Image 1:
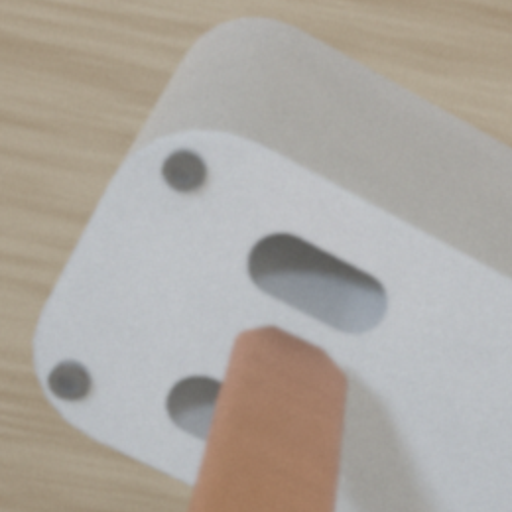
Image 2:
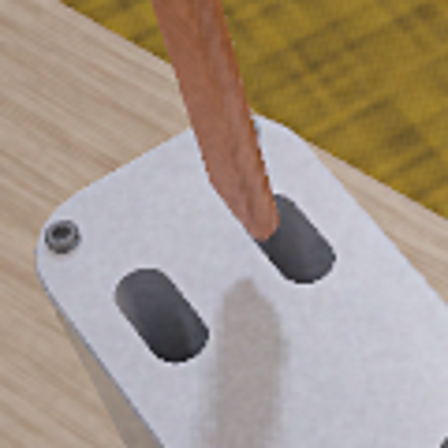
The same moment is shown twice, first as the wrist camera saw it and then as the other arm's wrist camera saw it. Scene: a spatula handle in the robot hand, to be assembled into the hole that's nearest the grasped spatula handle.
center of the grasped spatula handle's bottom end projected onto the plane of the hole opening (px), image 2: [260, 255]
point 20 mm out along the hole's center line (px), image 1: [302, 376]
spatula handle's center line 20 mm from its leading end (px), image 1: [274, 452]
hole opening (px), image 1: [317, 284]
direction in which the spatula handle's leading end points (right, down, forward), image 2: [0.02, 0.47, 0.88]
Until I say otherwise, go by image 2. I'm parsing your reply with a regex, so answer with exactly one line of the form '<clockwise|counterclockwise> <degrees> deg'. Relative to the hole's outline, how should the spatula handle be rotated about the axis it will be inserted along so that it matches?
clockwise 2 deg
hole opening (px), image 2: [288, 238]
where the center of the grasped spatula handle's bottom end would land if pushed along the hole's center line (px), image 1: [299, 315]
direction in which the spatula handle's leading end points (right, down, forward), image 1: [-0.02, -0.38, 0.93]
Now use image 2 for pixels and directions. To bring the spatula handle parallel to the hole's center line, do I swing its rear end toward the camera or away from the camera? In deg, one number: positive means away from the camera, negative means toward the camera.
0
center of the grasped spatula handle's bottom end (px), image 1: [294, 345]
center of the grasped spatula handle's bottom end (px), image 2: [250, 220]
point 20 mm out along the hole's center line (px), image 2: [259, 129]
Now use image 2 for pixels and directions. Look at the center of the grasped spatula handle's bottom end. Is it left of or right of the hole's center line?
left
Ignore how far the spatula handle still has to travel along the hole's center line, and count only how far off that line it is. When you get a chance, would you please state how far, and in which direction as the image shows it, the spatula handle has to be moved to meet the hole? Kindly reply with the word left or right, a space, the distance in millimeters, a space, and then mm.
right 3.6 mm
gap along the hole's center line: 6.8 mm
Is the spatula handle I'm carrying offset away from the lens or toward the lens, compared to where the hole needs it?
It's offset toward the lens.
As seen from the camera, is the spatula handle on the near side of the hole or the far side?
near
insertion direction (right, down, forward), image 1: [-0.02, -0.38, 0.93]
